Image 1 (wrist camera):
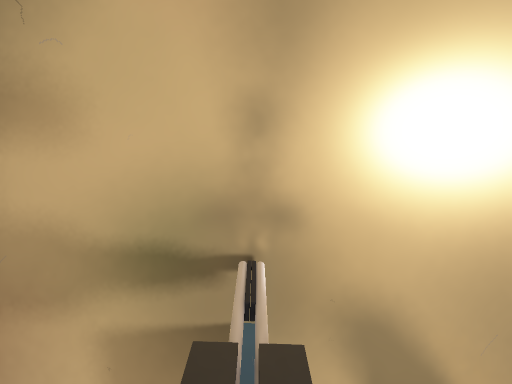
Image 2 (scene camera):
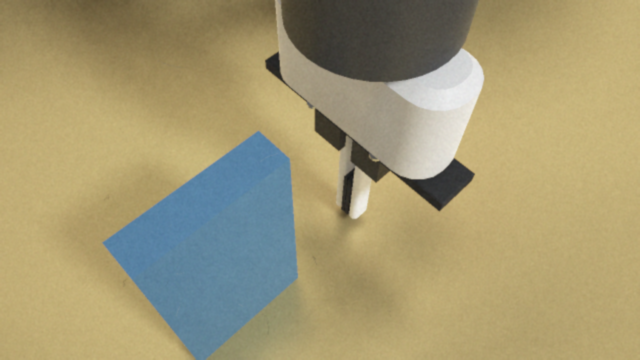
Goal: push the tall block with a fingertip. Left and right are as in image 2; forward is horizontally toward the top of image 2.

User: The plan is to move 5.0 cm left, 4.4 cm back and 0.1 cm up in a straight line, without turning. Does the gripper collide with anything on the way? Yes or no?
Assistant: Yes
